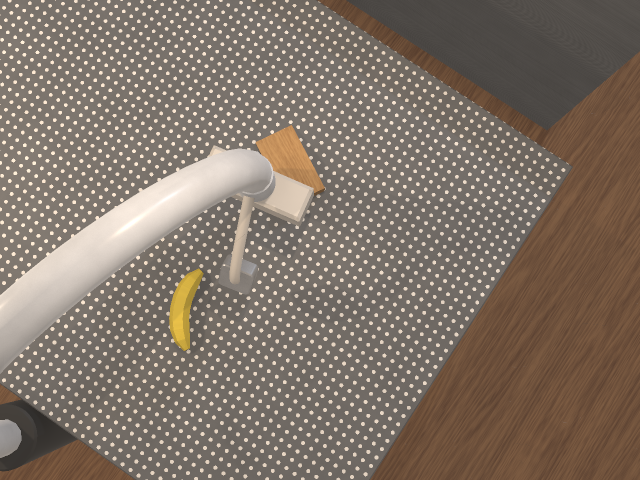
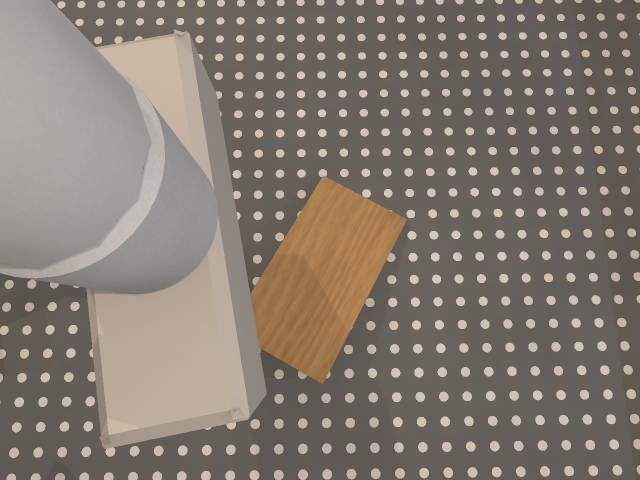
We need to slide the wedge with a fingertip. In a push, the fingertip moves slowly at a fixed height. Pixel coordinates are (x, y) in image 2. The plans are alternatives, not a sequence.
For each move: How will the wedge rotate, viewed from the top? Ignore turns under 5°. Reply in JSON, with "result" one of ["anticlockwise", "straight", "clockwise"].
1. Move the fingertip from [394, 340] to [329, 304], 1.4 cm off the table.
{"result": "straight"}
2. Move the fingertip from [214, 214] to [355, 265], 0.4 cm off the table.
{"result": "clockwise"}
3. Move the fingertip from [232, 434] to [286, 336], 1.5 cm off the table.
{"result": "straight"}
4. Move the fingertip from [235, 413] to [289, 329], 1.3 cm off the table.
{"result": "straight"}
